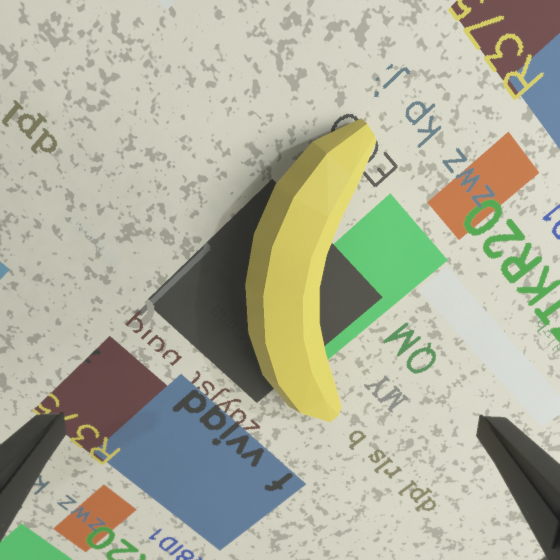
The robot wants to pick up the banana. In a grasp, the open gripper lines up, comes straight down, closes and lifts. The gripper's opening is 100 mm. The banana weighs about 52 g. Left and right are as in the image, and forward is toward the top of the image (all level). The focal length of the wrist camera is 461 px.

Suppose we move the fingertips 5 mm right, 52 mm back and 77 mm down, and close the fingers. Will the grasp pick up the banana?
No.

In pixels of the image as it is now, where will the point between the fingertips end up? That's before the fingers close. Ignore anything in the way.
(285, 421)

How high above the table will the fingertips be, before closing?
11 mm

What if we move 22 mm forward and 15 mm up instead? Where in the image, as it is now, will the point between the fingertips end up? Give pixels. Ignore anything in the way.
(271, 373)

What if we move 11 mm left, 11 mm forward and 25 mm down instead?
(235, 339)
